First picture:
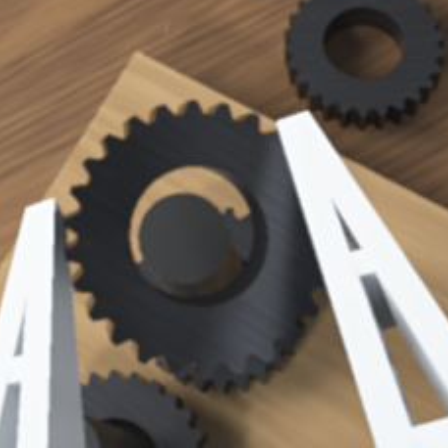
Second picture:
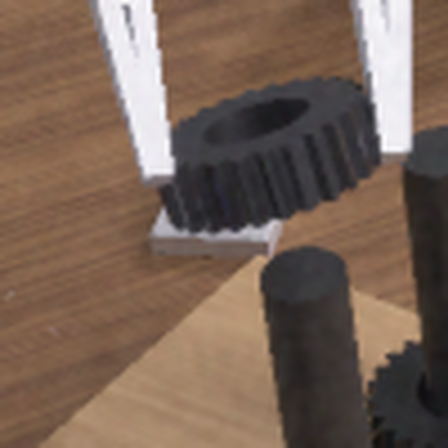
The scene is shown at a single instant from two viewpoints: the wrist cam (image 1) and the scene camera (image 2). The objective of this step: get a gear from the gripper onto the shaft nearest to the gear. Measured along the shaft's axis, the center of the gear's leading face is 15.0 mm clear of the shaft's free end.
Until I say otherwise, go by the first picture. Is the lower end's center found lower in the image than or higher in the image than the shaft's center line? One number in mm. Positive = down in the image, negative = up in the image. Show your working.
Lower end at [189, 231], shaft at [183, 237]
Gap along the axis ≈ 15.0 mm
Pushed straight on, it lands at [201, 254]
Its miss has a component of 17.9 px down in the image
Scale that way ≈ 6.77 px/mm
Offset = 17.9 / 6.77 = 2.6 mm
=> +2.6
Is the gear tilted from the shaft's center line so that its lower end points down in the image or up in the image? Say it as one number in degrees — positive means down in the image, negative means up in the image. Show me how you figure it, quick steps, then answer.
Lower end at [189, 231]
10 mm back along its center line: [198, 235]
If it were straight, that would be at [180, 213]
The difference has a component of 21.9 px down in the image
At about 7.87 px/mm, that's 21.9 / 7.87 = 2.8 mm
Its top leans asin(2.8 / 10) = 16° that way, so its lower end points up in the image
=> -16
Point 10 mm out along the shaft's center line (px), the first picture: [174, 221]
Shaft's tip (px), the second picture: [303, 274]
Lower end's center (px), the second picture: [276, 186]
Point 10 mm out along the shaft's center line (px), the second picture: [295, 222]
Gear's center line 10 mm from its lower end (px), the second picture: [257, 126]
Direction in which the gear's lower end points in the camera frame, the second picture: [0.26, 0.92, 0.30]
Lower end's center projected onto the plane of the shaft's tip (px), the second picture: [288, 264]
